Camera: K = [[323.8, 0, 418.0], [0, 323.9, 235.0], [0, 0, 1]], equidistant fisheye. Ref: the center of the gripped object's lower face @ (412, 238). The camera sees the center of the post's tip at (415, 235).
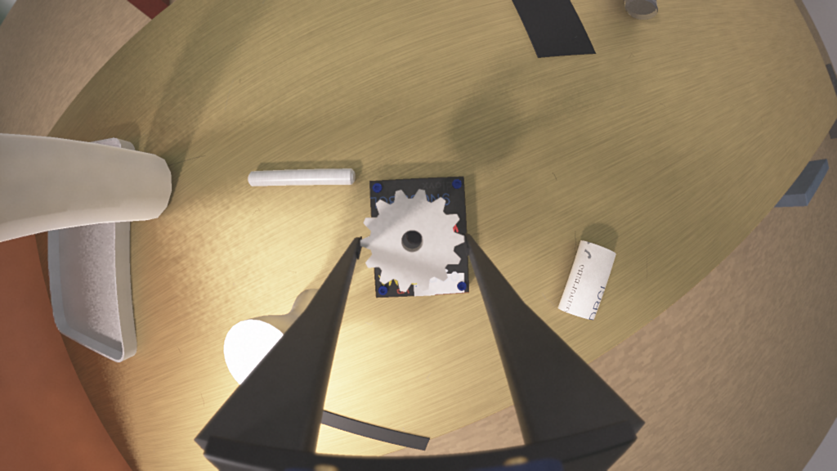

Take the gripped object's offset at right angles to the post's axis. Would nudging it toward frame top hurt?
No
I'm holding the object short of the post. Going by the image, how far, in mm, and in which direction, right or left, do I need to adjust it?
1.6 mm, right
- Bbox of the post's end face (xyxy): [407, 228, 422, 243]
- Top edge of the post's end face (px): (415, 228)
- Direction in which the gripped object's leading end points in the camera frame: [-0.02, -0.06, 1.00]
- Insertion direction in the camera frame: [-0.01, -0.03, 1.00]
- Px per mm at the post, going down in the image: 1.9
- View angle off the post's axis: 2°
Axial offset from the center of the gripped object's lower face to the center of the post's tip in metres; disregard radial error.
Hard to tell from nearly end-on: probably 0.0090 to 0.0270 m. A look from the side would help.
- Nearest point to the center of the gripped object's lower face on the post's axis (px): (415, 236)
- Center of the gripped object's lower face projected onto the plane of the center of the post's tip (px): (412, 238)
